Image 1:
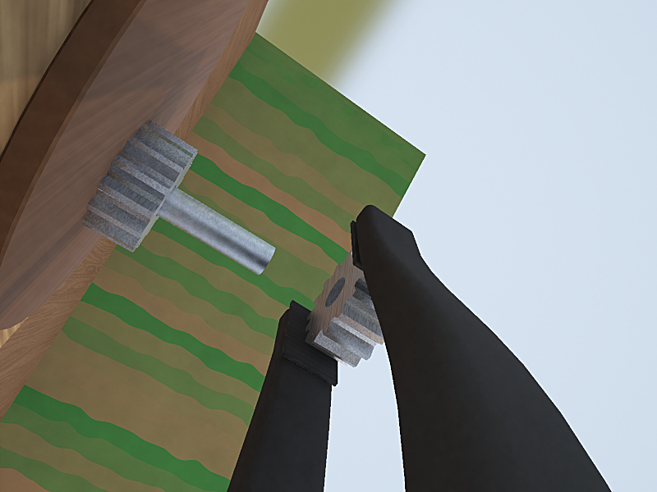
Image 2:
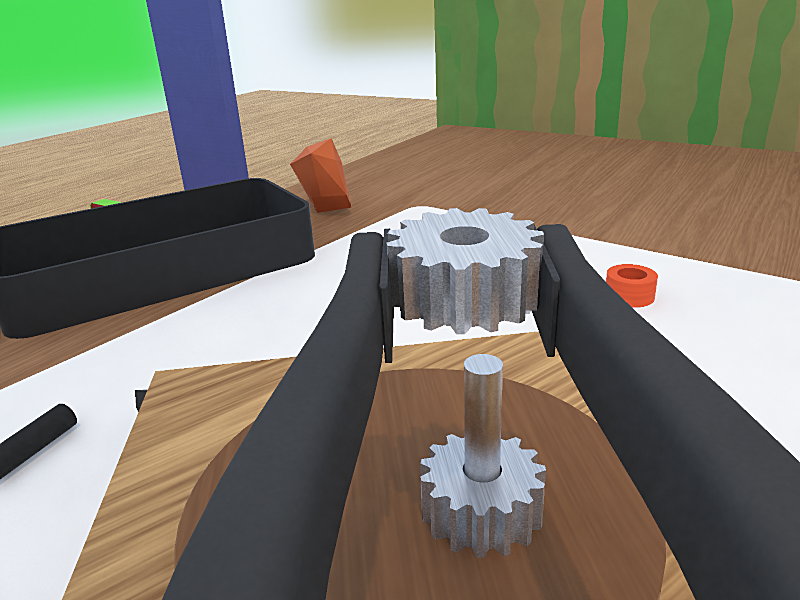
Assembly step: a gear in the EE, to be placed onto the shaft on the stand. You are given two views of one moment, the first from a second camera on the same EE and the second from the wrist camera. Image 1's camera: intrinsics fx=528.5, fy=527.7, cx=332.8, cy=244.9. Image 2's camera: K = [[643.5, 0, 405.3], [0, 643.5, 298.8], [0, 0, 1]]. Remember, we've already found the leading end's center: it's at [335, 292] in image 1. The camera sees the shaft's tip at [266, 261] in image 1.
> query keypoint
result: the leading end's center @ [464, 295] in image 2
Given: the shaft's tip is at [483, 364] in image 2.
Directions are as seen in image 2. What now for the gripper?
Move the gear 4.0 mm to the right and 4.4 mm away from the viewer. Then guide it straight on.

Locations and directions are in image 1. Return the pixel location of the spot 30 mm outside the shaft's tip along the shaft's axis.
[357, 315]

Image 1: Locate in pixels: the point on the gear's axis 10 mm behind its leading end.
[365, 310]

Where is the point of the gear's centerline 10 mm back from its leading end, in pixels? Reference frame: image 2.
[464, 250]

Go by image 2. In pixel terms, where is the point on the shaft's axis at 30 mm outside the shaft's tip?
[484, 237]

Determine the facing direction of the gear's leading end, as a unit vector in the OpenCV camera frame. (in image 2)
[0.05, 0.88, 0.47]

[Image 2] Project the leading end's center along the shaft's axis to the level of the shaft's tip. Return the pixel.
[464, 374]

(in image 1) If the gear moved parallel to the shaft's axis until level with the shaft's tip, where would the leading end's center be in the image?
[274, 255]
